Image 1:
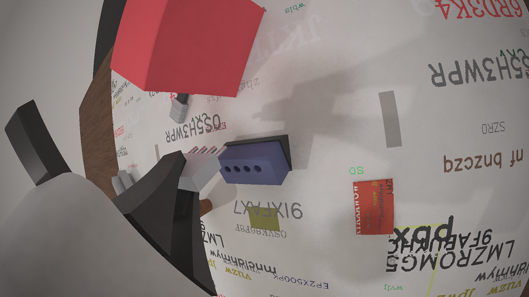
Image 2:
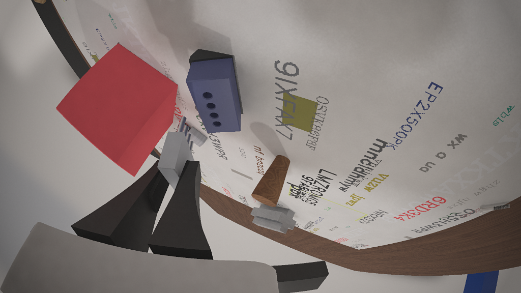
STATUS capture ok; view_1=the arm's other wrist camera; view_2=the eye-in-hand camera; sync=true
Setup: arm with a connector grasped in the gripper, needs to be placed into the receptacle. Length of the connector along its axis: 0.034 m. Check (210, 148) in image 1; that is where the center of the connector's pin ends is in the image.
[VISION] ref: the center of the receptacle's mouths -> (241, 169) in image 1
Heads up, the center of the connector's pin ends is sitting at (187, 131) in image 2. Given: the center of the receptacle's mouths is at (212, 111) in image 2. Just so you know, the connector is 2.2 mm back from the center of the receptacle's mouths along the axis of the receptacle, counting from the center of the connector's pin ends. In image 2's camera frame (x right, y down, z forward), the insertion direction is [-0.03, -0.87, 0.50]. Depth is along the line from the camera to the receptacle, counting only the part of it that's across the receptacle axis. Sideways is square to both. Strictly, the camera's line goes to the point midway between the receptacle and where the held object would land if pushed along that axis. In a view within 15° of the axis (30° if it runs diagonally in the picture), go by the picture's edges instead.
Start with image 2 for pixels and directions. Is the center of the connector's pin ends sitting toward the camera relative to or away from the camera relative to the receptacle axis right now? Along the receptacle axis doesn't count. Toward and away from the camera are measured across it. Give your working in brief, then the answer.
Image 2: leading end at (187, 131), receptacle at (212, 111)
Image 1: leading end at (210, 148), receptacle at (241, 169)
Let g be the gap along the axis, d the offset away from image 2's camera, and s the offset to the right in image 2
s ≈ -12.1 mm
In image 2 it looks 13.7 mm out along the axis: 0.78 g + 0.63 d + 0.04 s = 13.7
In image 1 it looks -23.4 mm across the axis (right is positive): -0.85 d + 0.53 s = -23.4
Solving: g = 2.0 mm, d = 20.0 mm
=> away
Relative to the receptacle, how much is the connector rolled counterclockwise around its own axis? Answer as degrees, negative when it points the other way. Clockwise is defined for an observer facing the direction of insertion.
-7
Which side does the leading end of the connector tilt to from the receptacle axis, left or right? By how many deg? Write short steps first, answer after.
Leading end at (187, 131)
30 mm back along its center line: (176, 175)
If it were straight, that would be at (180, 177)
The difference has a component of 3.6 px left
At about 1.82 px/mm, that's 3.6 / 1.82 = 2.0 mm
Its rear end leans asin(2.0 / 30) = 4° that way, so its leading end points right
=> right, 4°
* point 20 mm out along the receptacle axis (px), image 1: (223, 191)
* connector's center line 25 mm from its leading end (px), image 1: (184, 171)
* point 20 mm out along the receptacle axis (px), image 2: (208, 142)
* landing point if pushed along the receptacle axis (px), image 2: (188, 128)
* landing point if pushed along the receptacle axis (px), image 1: (212, 146)
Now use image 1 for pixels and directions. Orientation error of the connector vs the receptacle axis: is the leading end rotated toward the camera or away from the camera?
away
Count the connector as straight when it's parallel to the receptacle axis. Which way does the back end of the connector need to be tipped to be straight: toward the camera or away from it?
The back end needs to be tipped away from the camera.
